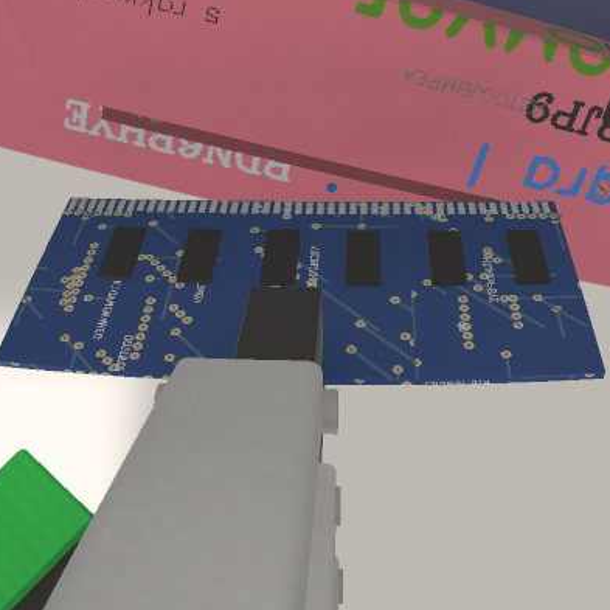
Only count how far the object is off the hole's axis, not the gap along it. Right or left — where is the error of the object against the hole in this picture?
Left
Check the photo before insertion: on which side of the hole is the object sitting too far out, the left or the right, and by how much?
The left, 5.1 mm
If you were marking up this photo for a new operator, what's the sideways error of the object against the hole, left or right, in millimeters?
Left, 5.1 mm
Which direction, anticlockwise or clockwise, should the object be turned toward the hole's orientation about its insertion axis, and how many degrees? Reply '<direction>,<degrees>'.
clockwise,15
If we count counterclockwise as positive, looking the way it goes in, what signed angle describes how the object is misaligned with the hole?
15°
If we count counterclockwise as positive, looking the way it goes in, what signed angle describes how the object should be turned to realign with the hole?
-15°
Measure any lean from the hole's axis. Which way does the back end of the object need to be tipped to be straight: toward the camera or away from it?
The back end needs to be tipped toward the camera.
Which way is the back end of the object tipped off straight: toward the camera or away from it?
The back end is tipped away from the camera.
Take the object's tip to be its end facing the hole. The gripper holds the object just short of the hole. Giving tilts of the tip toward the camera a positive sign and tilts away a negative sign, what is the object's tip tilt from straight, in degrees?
+4°
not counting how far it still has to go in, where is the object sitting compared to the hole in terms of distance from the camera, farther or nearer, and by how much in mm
farther, 3.3 mm
